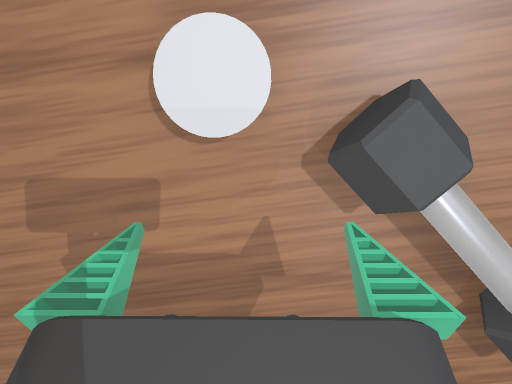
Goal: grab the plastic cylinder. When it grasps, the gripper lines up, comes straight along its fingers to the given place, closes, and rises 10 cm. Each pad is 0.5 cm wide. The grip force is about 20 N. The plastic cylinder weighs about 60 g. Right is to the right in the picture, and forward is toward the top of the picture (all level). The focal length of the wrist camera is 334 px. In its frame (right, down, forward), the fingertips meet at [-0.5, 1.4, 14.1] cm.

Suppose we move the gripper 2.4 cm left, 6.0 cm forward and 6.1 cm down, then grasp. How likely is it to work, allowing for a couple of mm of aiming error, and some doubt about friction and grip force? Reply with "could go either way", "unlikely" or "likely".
likely

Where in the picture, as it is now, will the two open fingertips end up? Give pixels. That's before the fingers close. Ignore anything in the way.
[130, 87] and [282, 85]

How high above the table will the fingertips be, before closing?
1.6 cm
